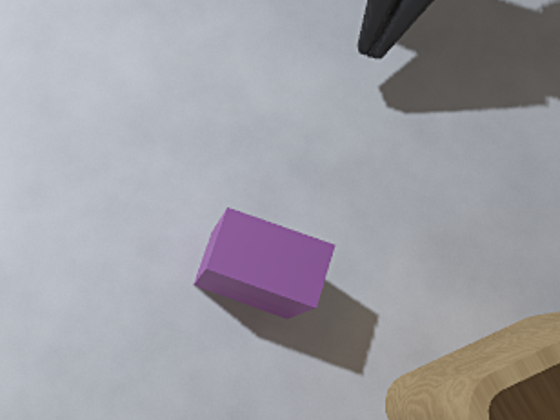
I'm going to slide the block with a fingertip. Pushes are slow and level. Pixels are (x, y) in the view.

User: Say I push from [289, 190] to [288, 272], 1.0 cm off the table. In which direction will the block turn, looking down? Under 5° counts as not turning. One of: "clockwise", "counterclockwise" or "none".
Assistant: clockwise
